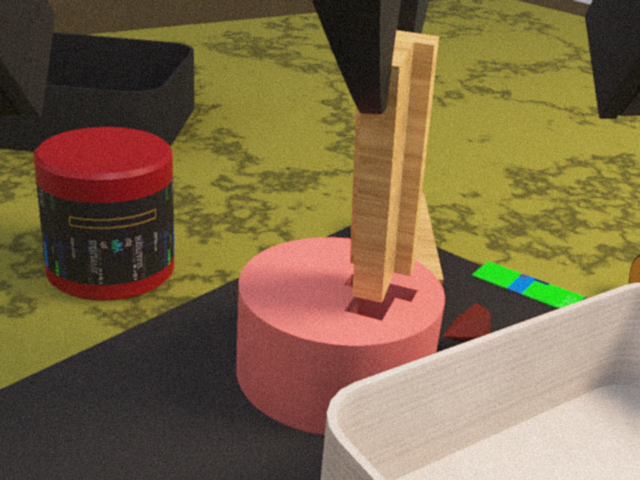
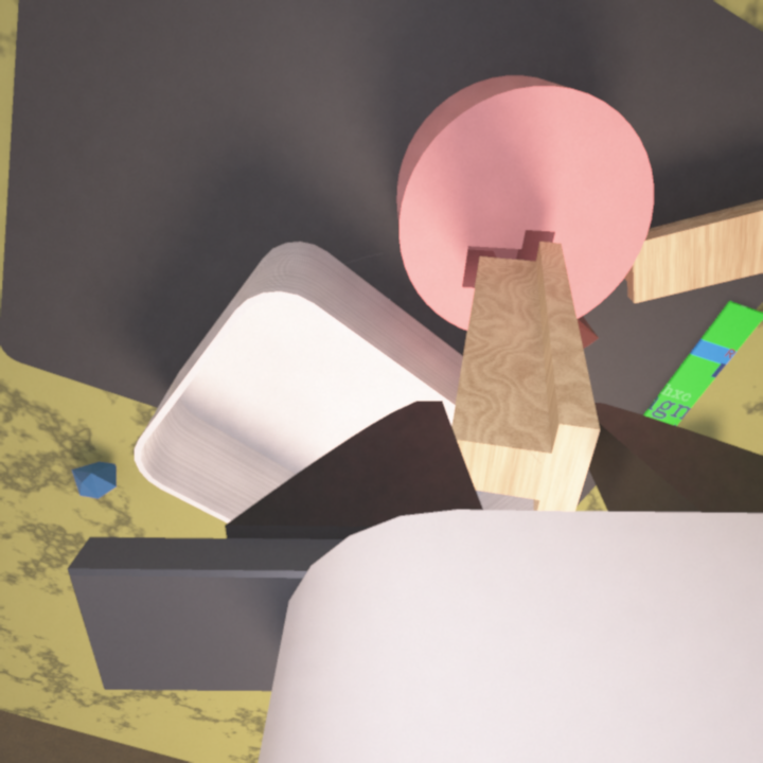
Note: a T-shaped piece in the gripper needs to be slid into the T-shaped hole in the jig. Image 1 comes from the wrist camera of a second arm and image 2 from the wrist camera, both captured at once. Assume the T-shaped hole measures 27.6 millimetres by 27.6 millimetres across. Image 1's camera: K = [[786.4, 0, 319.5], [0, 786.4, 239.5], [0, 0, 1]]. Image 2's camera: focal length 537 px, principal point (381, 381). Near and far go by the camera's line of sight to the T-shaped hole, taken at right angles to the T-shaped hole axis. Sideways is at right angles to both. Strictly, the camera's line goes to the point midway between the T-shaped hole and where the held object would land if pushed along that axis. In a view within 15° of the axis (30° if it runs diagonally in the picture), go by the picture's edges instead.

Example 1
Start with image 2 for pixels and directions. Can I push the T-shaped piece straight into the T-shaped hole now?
Not yet. Swing the T-shaped piece's back end 10° to the right and 6° away from the viewer, pivoting on its tip. Roll it 2° clockwise, as seen from its back end. Move the T-shaped piece 2 mm to the left. Then slide it straight in.

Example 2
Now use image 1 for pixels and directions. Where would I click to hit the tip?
(375, 278)

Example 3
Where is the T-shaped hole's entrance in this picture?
(374, 298)

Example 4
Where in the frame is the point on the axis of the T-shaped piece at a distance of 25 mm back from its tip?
(379, 226)

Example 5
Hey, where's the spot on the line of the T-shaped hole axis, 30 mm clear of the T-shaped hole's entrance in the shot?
(382, 228)

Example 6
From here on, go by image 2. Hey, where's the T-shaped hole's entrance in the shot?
(505, 269)

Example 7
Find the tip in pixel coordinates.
(515, 276)

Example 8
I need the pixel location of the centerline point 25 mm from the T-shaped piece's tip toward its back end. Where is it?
(515, 309)

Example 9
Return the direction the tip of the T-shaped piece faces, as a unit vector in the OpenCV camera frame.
[0.21, -0.53, 0.82]

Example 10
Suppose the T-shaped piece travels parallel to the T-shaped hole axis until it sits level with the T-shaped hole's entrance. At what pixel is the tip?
(510, 267)

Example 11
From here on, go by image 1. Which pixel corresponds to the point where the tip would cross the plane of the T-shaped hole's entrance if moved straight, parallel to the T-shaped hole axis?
(373, 295)

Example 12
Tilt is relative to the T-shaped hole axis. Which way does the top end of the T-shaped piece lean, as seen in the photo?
Left

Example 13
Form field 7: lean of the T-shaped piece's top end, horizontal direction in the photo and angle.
Left, 2°
